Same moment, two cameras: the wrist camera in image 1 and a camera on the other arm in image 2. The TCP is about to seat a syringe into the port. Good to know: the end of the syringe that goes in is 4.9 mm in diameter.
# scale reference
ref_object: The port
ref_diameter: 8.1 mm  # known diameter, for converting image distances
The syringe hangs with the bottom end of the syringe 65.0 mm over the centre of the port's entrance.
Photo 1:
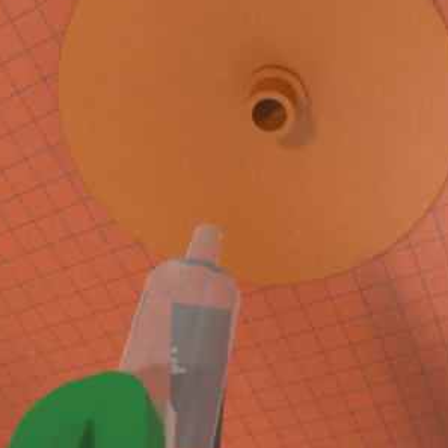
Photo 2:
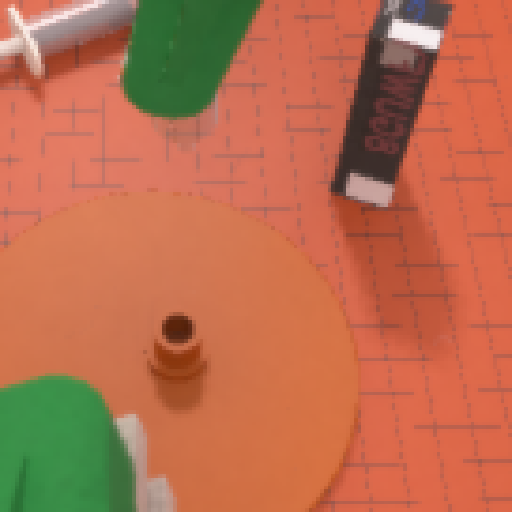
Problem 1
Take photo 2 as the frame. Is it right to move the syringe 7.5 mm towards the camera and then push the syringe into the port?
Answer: Not yet. Swing the syringe's rear end 3° right and 8° away from the camera, pivoting on its tip. Then make that move, and slide it straight in.
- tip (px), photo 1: (208, 233)
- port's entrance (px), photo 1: (269, 115)
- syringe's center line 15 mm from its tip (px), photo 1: (189, 308)
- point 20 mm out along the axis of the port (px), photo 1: (259, 151)
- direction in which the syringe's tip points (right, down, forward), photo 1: [0.19, -0.68, 0.71]
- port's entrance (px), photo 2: (177, 329)
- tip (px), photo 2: (186, 144)
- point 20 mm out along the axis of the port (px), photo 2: (179, 289)
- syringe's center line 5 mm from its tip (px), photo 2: (185, 132)
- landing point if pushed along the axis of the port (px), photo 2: (180, 301)
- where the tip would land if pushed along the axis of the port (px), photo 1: (258, 85)
